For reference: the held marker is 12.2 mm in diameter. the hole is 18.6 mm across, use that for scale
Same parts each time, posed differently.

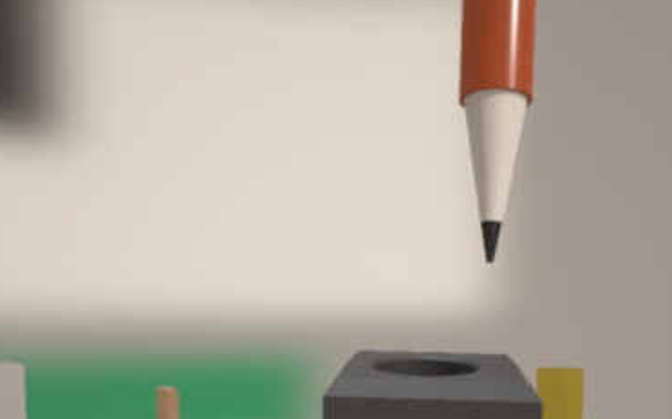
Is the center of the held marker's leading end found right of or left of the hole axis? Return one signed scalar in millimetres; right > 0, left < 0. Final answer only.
10.5
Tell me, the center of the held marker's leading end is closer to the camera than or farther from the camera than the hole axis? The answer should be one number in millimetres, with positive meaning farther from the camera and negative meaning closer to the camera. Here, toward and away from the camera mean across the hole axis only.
-0.7
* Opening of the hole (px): (425, 365)
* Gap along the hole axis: 18.1 mm

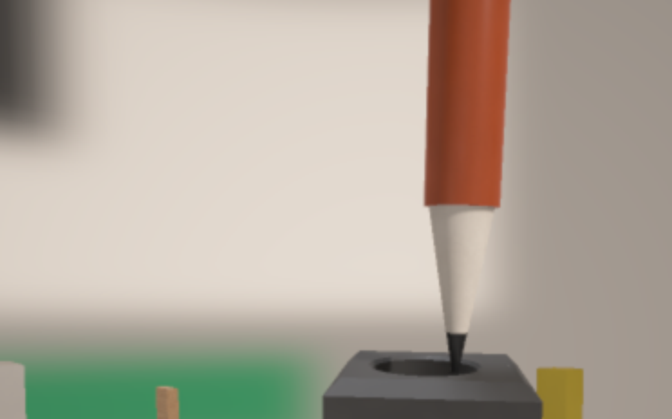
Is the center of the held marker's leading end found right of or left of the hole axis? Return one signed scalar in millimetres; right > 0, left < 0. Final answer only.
5.2
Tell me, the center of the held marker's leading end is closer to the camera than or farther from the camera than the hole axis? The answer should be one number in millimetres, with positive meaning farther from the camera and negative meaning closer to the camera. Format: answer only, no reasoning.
-5.8
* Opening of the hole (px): (425, 365)
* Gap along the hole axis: 0.2 mm

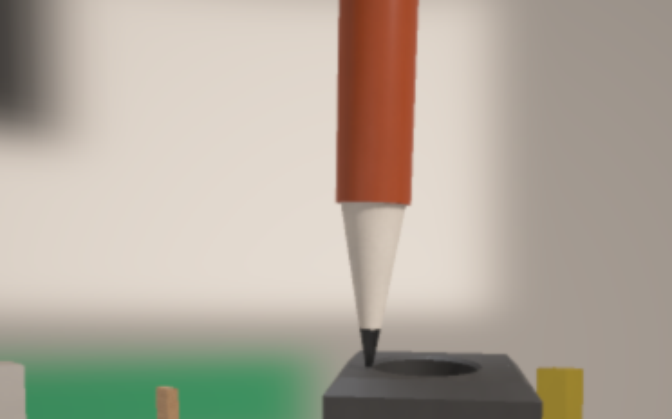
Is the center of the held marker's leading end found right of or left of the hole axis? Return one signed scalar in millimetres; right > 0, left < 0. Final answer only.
-9.7
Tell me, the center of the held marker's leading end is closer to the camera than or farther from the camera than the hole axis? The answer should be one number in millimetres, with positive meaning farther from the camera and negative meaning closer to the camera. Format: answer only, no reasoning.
-5.1
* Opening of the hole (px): (425, 365)
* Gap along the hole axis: 0.5 mm

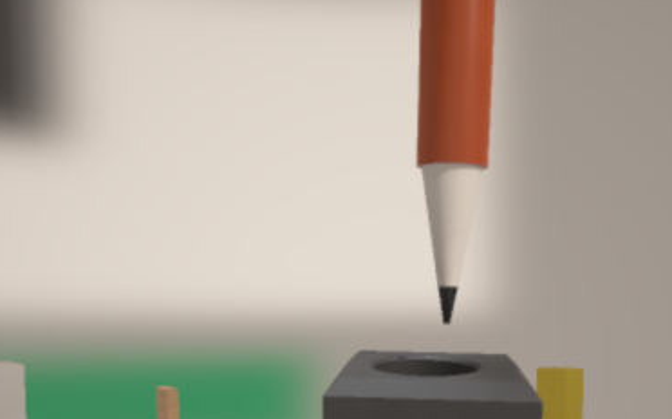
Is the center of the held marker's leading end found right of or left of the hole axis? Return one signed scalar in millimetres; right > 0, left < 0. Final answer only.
3.6
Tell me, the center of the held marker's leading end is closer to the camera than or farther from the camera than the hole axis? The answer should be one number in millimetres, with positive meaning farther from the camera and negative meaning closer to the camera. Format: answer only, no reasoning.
2.0
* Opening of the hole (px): (425, 365)
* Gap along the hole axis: 7.2 mm

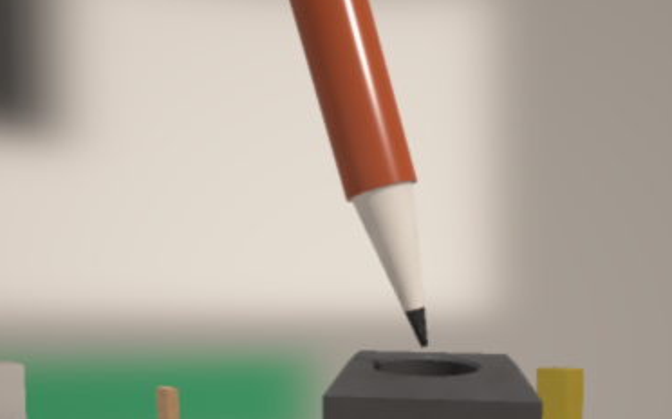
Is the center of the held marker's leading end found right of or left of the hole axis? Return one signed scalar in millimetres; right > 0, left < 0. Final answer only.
-0.2
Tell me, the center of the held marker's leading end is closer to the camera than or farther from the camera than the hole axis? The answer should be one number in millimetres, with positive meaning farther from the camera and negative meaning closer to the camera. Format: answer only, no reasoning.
-3.4
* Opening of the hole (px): (425, 365)
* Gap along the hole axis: 3.8 mm

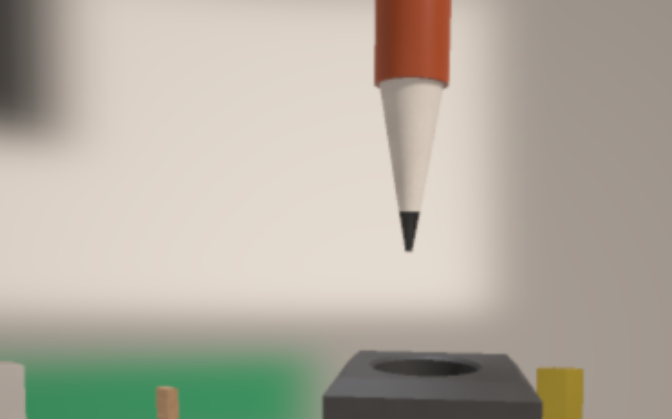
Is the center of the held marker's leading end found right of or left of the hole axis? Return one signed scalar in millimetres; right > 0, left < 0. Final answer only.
-3.3
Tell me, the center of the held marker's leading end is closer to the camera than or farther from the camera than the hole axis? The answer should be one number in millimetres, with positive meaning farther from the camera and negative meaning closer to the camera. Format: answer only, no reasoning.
0.0
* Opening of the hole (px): (425, 365)
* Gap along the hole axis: 19.7 mm

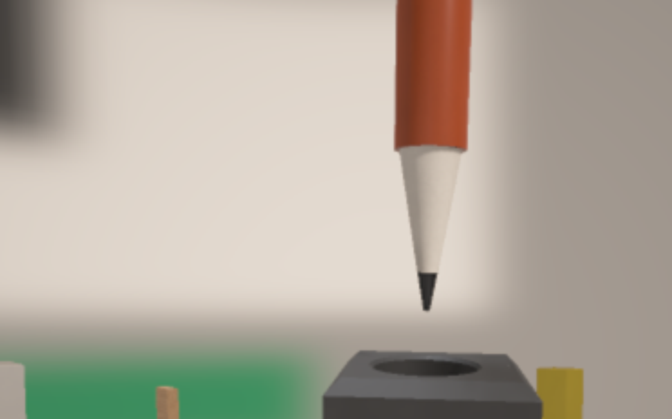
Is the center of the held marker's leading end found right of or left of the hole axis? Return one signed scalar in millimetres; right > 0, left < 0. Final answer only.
0.0
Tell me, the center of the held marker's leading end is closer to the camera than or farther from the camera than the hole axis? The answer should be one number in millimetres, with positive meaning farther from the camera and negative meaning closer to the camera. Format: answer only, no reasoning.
0.0
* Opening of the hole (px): (425, 365)
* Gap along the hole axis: 9.6 mm

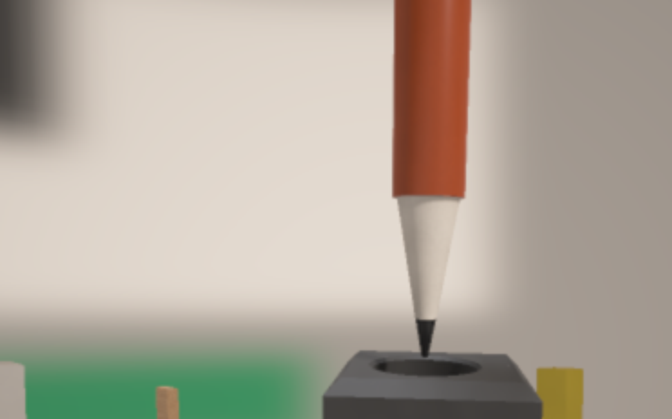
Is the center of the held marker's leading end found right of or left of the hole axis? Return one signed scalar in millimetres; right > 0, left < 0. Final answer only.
-0.1
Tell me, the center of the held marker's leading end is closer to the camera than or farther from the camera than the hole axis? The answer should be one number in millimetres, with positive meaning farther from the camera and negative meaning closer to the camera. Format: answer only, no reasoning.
-1.8
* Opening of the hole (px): (425, 365)
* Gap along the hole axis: 1.8 mm
